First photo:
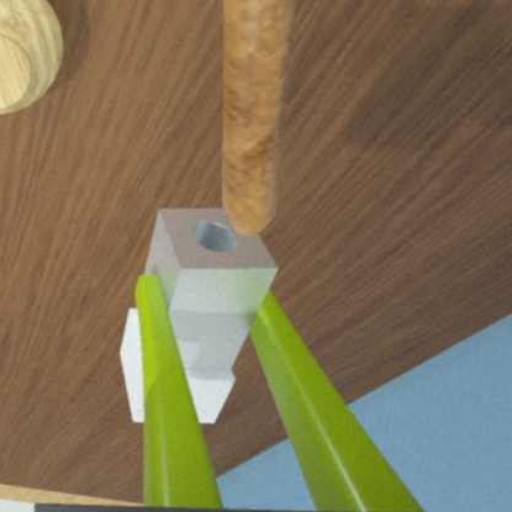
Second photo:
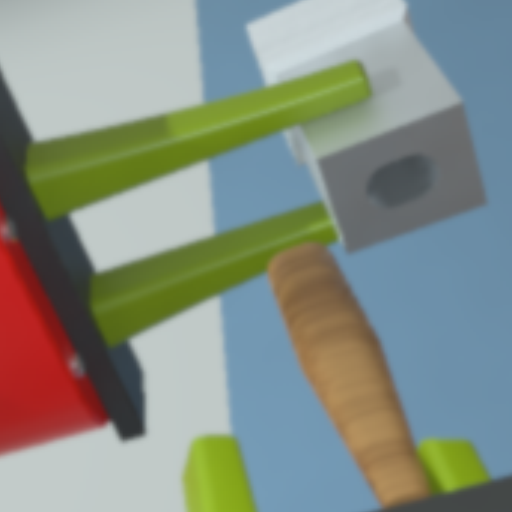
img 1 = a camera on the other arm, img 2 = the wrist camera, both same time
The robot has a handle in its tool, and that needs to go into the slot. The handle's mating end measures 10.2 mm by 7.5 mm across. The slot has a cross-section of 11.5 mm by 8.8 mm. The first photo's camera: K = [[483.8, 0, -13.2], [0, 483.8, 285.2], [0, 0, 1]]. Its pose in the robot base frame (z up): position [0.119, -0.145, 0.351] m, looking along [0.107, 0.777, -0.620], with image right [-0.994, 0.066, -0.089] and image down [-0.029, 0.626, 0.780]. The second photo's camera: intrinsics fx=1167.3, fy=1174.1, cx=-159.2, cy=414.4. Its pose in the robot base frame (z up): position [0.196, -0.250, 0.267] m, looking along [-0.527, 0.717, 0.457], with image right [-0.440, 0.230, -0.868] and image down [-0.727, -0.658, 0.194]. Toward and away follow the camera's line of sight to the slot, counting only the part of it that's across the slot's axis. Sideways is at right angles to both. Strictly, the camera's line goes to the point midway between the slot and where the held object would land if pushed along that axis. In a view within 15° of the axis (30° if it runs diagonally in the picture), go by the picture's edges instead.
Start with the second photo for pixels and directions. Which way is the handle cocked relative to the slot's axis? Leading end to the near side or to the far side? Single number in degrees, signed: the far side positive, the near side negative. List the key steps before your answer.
Leading end at (297, 260)
50 mm back along its center line: (353, 384)
If it were straight, that would be at (374, 465)
The difference has a component of 75.0 px to the near side
At about 6.06 px/mm, that's 75.0 / 6.06 = 12.4 mm
Its rear end leans asin(12.4 / 50) = 14° that way, so its leading end points to the far side
Answer: 14
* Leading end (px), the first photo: (247, 224)
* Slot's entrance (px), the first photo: (213, 236)
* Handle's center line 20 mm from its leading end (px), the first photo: (252, 121)
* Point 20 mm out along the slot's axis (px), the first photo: (239, 158)
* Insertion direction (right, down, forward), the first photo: [0.05, 0.73, 0.68]
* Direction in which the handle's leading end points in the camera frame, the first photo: [0.30, 0.72, 0.63]
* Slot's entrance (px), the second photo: (402, 181)
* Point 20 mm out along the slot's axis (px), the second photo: (436, 242)
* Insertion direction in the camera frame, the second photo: [0.10, -0.62, 0.77]
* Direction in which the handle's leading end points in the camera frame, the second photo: [0.21, -0.42, 0.88]
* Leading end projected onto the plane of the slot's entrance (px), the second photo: (277, 207)
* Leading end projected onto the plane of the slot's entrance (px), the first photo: (220, 295)
